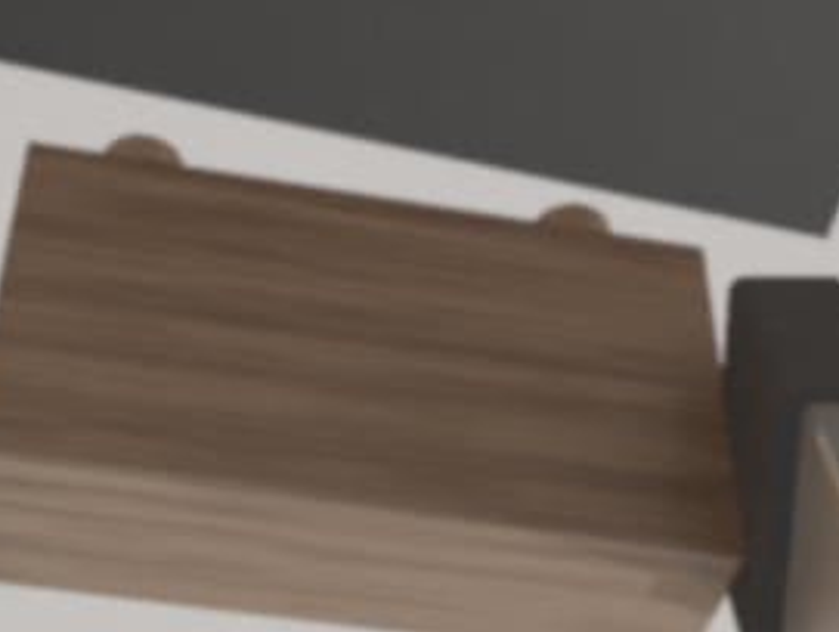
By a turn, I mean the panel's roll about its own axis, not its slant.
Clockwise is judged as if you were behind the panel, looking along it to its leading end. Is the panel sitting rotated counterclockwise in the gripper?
no
